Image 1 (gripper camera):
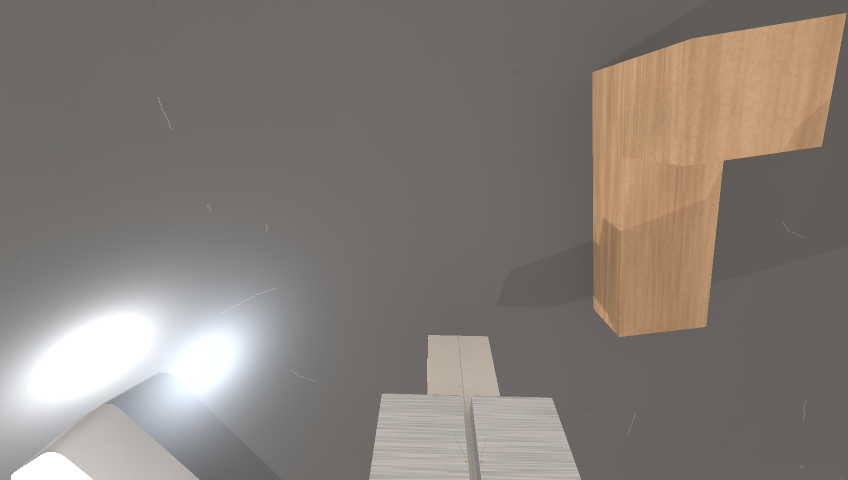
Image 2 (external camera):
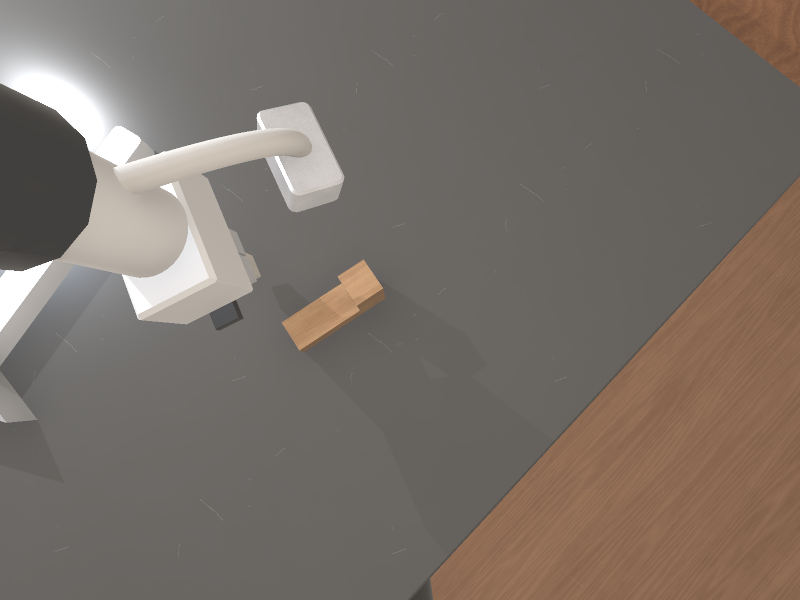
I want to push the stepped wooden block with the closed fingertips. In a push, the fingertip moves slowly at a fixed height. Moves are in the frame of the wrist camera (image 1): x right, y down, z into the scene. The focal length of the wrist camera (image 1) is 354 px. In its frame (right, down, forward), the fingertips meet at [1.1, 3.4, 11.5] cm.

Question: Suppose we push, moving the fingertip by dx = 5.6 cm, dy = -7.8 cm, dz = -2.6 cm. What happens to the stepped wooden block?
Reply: It slides, and turns clockwise by about 30° (seen from above).

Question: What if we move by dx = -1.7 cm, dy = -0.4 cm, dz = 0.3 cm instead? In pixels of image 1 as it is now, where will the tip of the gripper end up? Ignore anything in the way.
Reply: [404, 332]

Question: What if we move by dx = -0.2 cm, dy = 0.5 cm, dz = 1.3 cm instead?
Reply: [448, 350]

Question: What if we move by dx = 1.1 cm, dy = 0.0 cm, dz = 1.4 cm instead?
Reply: [482, 334]
